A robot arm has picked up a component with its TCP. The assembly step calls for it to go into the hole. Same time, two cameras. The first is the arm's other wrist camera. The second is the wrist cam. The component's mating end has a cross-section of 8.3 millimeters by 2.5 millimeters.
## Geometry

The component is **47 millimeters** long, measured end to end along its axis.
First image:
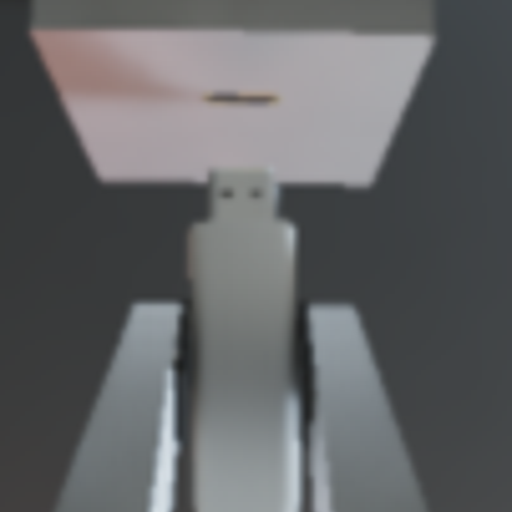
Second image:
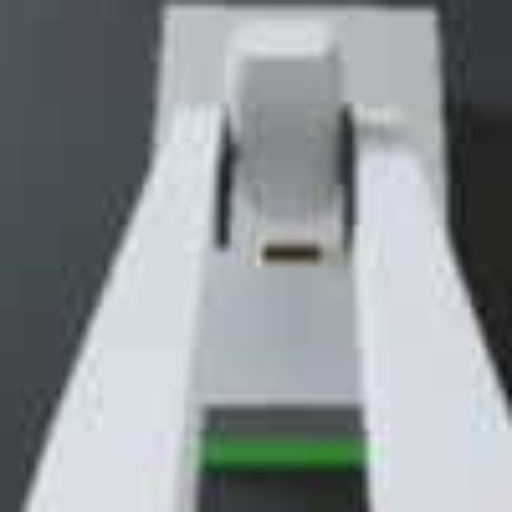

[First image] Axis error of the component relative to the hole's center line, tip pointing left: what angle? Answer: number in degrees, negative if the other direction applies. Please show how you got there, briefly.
Tip at [241, 169]
30 mm back along its center line: [245, 412]
If it were straight, that would be at [237, 412]
The difference has a component of 7.7 px right
At about 8.31 px/mm, that's 7.7 / 8.31 = 0.9 mm
Its tail end leans asin(0.9 / 30) = 2° that way, so its tip points left
=> 2
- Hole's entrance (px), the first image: [241, 98]
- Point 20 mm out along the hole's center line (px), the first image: [238, 256]
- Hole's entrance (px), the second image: [291, 253]
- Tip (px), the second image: [291, 220]
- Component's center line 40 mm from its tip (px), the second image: [283, 71]
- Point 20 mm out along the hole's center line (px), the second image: [293, 202]
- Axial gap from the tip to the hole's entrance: 8.6 mm
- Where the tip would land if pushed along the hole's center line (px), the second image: [291, 241]
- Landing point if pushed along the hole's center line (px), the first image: [242, 103]

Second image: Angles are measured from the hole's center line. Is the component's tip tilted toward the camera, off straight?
Yes.

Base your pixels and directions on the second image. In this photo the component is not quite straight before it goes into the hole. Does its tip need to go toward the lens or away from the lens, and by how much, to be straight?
Away from the lens, 2°

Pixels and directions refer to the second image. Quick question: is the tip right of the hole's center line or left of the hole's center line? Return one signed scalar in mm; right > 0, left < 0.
-0.1

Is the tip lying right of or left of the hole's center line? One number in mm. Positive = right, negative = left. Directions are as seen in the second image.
-0.1
